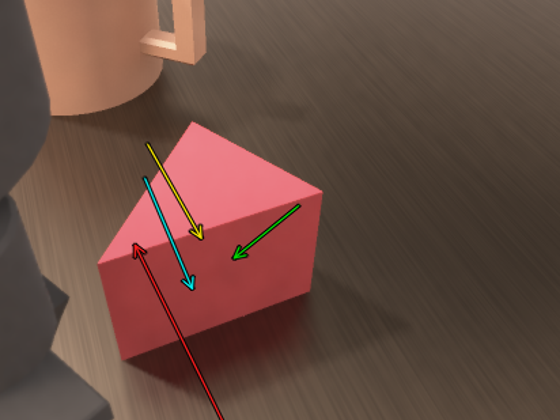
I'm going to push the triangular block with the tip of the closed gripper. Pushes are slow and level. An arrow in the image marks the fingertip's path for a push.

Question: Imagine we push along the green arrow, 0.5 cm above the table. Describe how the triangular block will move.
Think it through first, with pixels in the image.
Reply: The push goes from [298, 205] to [234, 257].
In the image, it goes mostly left.
The center of mass is at [210, 240]. Projected to the push's height, it's at [211, 276].
The push's line passes through the center of mass.
Pushing left, through the center of mass, slides it with almost no turn.
Answer: It slides along with almost no turn.
